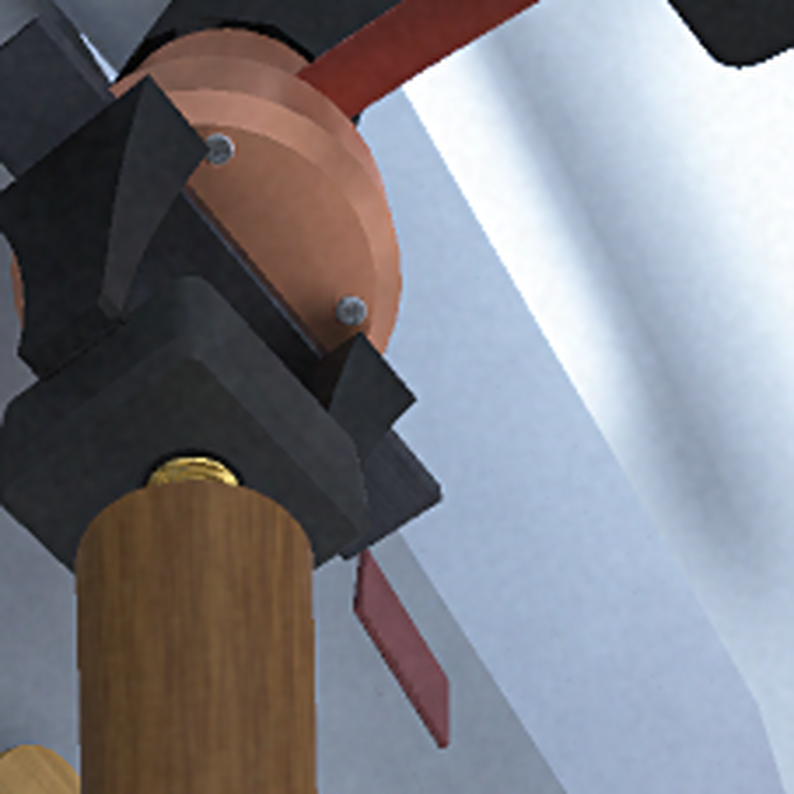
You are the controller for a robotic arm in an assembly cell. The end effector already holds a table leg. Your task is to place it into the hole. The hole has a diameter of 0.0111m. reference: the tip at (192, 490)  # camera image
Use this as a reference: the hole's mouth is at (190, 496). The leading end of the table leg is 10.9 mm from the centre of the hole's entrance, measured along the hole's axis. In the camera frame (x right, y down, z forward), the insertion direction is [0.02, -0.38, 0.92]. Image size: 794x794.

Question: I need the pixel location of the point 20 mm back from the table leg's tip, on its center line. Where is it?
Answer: (195, 649)
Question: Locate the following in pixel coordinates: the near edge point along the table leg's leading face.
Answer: (191, 455)
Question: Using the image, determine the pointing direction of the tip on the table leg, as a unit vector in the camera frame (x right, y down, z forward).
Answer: [0.01, -0.51, 0.86]
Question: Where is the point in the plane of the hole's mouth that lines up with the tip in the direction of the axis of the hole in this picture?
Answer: (191, 432)
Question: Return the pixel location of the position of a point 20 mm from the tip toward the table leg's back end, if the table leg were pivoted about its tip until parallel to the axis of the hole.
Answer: (195, 625)
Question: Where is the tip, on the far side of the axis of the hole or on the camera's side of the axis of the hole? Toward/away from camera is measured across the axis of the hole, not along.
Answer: Camera's side
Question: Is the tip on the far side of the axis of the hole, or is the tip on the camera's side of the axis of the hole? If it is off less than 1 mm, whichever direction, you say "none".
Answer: Camera's side
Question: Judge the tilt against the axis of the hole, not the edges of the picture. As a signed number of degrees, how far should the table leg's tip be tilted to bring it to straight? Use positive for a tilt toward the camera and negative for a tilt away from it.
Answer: -8°
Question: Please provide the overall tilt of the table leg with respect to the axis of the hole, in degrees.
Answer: 8
